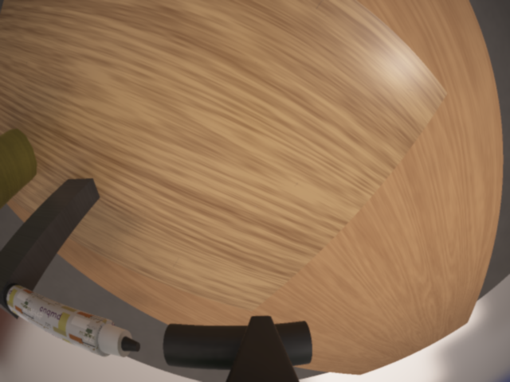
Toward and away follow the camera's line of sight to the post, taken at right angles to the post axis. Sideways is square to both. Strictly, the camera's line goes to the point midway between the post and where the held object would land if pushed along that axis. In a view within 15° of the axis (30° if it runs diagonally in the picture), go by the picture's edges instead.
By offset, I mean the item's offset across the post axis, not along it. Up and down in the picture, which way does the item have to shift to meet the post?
Down
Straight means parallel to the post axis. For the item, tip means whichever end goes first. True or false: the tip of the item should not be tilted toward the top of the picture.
False
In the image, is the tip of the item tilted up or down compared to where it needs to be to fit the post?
down
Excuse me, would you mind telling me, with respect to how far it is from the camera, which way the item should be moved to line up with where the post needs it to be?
Farther from the camera
